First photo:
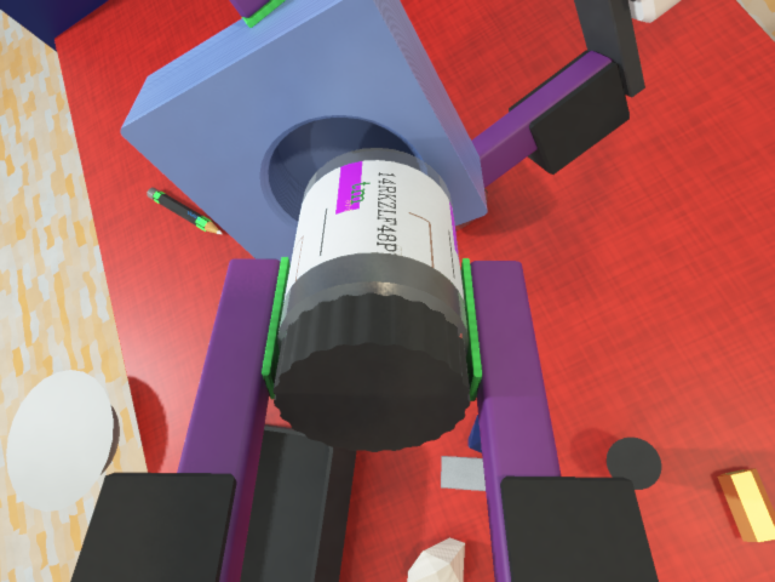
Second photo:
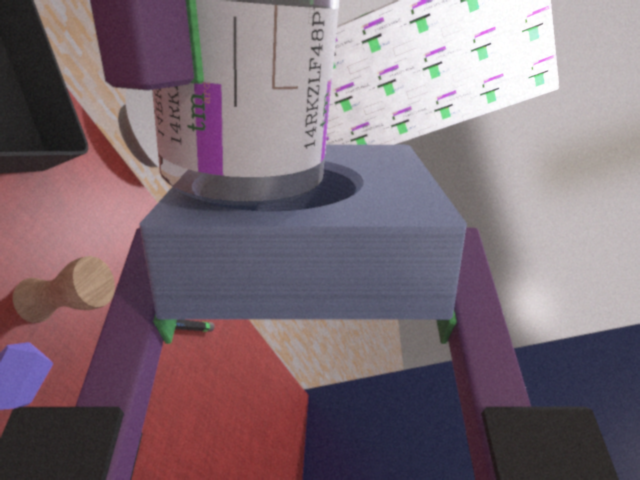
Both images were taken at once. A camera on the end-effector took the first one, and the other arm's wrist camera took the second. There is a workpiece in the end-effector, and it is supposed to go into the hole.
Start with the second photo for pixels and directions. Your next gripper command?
Tilt the workpiece's rear end 4° to the left and 3° further from the camera, pivoting on its leading end. Shift the workpiece 9.3 mm to the right and 4.3 mm further from the camera. Then slide it straight in.
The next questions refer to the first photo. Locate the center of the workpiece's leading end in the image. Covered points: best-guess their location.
(377, 209)
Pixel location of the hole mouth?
(345, 188)
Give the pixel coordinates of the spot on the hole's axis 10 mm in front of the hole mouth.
(342, 213)
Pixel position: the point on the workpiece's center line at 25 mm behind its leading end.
(375, 271)
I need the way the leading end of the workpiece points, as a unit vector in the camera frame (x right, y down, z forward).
[0.01, -0.72, 0.70]
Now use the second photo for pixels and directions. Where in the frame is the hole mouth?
(278, 180)
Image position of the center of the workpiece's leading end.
(243, 176)
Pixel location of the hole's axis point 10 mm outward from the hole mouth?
(277, 143)
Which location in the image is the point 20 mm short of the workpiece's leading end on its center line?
(243, 97)
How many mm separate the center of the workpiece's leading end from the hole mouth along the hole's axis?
2.8 mm
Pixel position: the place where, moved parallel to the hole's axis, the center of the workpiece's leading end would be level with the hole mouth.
(244, 186)
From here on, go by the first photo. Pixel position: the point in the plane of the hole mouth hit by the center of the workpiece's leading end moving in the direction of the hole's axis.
(377, 202)
